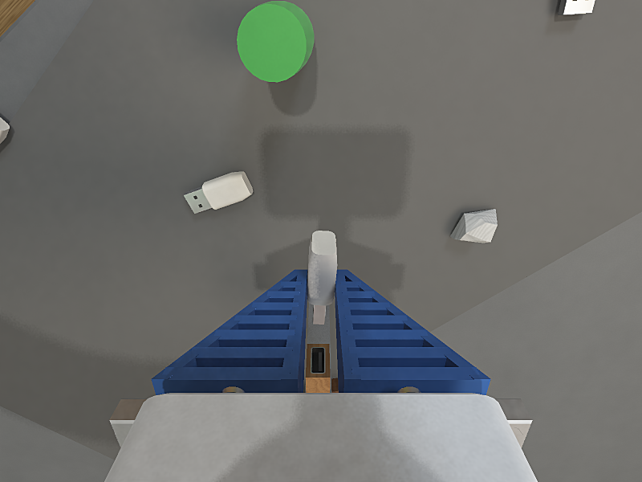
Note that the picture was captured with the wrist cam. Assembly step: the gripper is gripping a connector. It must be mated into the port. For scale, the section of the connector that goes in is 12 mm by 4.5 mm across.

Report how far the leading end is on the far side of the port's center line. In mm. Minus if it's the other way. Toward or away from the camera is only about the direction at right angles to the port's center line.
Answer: +5.1
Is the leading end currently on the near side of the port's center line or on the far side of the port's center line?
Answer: Far side
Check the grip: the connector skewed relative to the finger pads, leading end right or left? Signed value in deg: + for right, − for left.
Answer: -3
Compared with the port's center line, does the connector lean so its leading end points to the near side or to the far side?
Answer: Far side
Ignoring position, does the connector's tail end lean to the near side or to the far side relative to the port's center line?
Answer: Near side
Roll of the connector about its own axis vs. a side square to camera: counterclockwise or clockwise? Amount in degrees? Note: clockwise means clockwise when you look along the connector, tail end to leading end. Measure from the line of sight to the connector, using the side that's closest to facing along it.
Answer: 3 degrees counterclockwise
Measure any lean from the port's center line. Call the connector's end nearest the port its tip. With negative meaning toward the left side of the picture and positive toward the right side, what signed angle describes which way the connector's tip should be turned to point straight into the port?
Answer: +3°
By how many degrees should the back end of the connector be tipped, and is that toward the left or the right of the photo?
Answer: 3°, toward the left.
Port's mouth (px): (318, 359)
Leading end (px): (318, 312)
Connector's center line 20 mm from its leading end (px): (321, 274)
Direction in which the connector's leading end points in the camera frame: [-0.05, 0.77, 0.63]
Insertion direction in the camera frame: [0.00, 0.86, 0.52]
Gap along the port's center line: 20.8 mm
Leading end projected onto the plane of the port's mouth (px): (318, 350)
